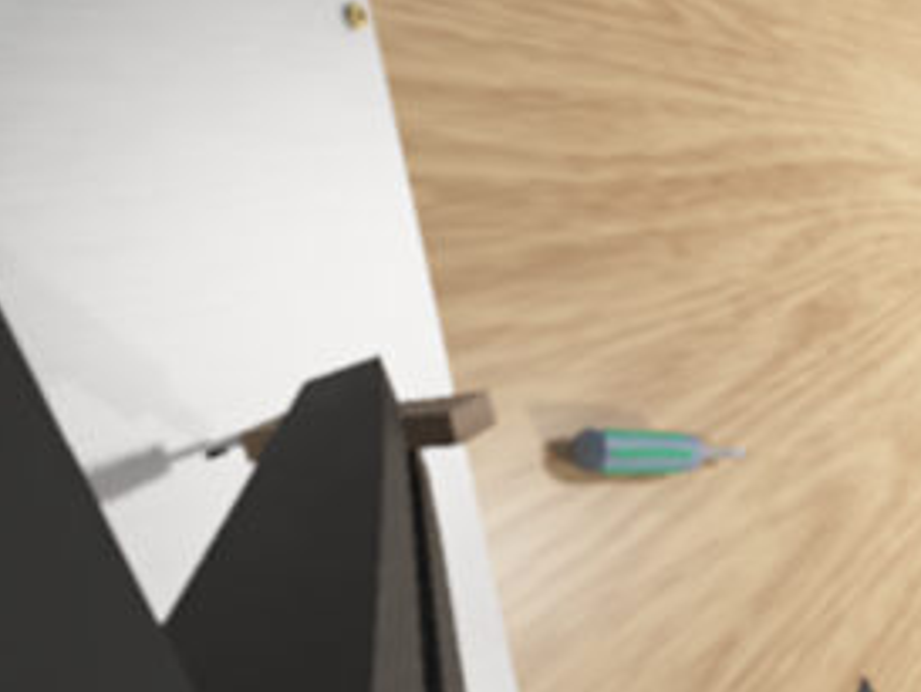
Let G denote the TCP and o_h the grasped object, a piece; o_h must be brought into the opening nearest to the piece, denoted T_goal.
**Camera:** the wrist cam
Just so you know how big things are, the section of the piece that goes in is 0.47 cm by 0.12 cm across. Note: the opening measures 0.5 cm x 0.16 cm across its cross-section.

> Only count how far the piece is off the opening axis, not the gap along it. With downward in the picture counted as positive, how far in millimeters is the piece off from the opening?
-1.4 mm
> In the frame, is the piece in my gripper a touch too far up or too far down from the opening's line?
up
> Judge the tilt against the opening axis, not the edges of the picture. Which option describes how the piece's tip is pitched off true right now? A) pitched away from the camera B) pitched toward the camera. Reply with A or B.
A
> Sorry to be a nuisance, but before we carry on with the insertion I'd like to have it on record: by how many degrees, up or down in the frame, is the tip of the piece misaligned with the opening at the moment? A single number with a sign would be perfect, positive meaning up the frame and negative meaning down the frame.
+1.8°
